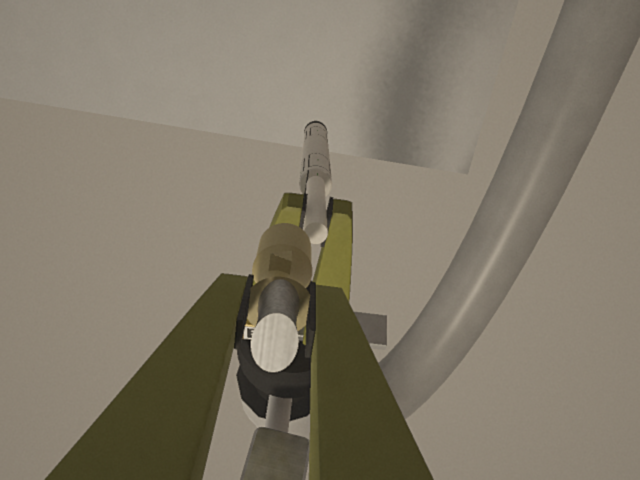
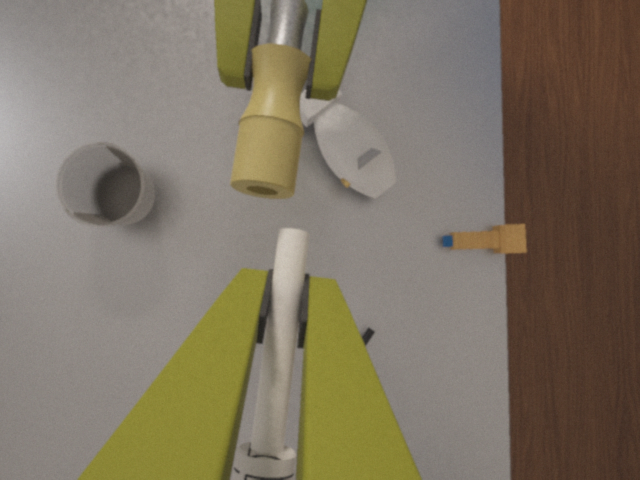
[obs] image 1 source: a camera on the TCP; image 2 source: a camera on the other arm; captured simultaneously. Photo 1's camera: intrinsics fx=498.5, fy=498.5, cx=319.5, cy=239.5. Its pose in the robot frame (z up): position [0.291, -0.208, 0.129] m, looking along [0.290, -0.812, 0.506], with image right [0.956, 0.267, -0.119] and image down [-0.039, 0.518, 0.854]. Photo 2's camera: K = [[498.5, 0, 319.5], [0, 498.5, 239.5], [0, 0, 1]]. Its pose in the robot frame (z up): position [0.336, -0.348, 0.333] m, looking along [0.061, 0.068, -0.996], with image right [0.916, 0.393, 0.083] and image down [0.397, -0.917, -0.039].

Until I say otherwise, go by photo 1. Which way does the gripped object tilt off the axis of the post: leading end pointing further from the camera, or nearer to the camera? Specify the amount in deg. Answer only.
0°
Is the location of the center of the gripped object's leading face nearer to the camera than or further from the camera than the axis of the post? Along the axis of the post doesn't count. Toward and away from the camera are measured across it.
Further
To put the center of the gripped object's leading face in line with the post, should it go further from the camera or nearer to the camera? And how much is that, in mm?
Nearer, 1.4 mm
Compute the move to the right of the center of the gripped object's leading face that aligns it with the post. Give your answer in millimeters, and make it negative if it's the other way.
+9.3
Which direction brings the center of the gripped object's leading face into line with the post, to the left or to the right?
Right
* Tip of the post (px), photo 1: (315, 233)
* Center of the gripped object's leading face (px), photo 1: (285, 246)
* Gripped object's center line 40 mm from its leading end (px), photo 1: (277, 319)
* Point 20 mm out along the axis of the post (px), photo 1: (315, 260)
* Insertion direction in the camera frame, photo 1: [-0.01, -0.40, 0.91]
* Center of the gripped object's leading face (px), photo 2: (262, 190)
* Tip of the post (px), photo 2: (294, 231)
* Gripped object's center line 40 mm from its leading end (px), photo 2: (284, 43)
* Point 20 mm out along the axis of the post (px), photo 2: (304, 155)
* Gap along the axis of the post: 8.8 mm
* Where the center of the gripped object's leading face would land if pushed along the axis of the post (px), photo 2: (257, 225)
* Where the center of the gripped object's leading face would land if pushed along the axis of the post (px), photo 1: (286, 235)
